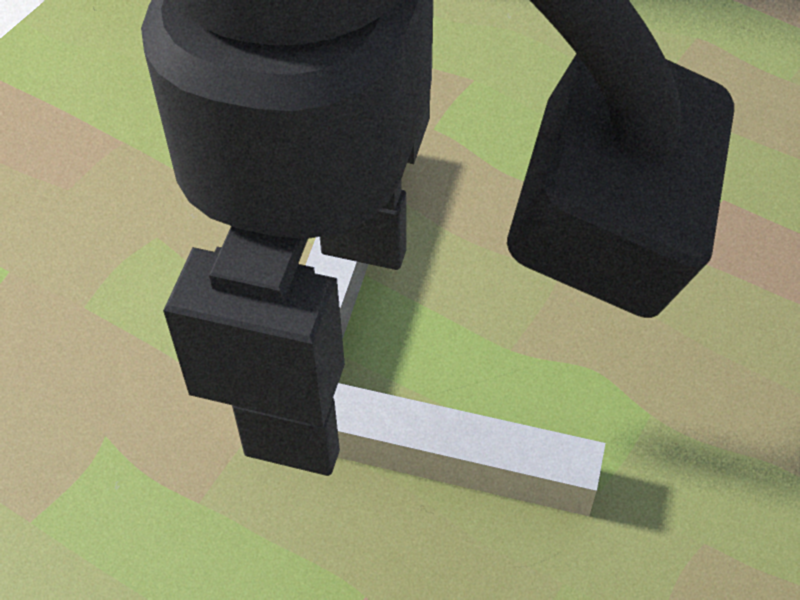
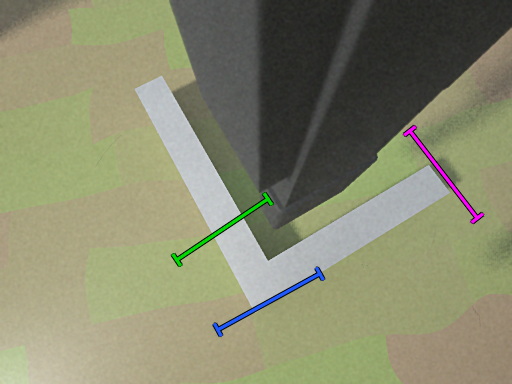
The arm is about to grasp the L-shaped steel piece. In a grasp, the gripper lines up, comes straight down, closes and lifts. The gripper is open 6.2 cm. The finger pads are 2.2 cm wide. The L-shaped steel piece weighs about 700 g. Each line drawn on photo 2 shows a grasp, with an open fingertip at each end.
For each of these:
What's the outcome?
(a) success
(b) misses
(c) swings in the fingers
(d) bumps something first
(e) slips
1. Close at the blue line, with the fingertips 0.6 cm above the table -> d
